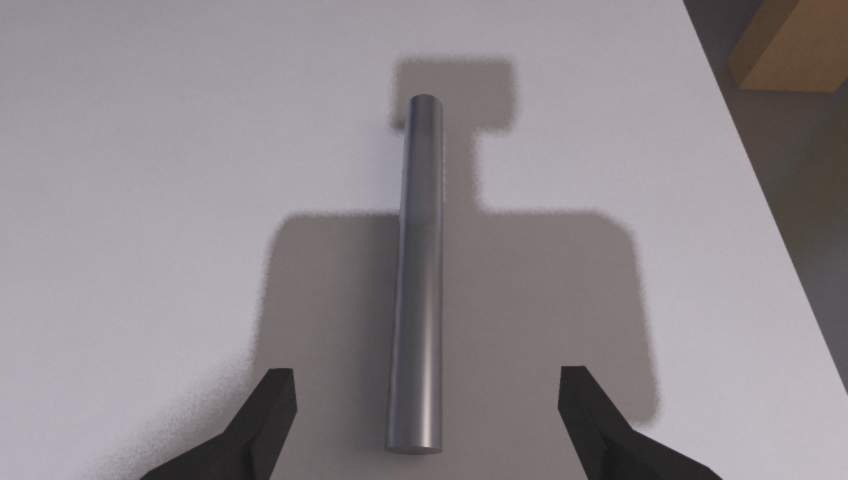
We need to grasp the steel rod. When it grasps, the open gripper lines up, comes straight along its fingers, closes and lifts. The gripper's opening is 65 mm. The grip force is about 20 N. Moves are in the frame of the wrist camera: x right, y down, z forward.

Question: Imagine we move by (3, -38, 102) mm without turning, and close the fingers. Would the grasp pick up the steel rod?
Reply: Yes

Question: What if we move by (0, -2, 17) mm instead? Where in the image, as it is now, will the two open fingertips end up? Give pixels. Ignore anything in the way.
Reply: (312, 364) and (541, 362)
